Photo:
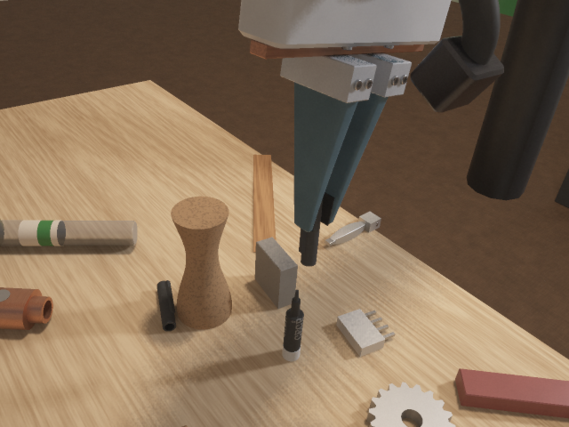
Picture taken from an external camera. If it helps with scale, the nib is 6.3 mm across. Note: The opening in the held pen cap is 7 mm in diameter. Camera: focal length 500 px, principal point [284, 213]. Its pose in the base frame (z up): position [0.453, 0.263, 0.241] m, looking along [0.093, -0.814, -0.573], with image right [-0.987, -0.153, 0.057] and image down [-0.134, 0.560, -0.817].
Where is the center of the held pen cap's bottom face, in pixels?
[308, 262]
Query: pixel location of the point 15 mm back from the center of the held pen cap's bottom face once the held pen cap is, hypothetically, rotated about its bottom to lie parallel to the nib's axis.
[310, 243]
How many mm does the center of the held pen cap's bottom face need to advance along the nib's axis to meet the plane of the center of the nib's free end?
18.7 mm
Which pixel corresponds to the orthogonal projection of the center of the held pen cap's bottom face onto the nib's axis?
[299, 268]
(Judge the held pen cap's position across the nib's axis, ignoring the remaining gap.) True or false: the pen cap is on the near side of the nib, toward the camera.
False
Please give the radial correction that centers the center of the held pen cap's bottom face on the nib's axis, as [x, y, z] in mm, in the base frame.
[4.8, 6.8, 0.0]
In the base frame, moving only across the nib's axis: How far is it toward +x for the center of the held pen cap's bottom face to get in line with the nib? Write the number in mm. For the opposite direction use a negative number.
4.8
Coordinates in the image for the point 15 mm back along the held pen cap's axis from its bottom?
[310, 242]
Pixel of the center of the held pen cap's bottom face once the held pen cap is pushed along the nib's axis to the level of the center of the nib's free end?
[305, 284]
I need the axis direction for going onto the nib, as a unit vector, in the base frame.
[0.00, 0.00, -1.00]
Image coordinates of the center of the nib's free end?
[297, 290]
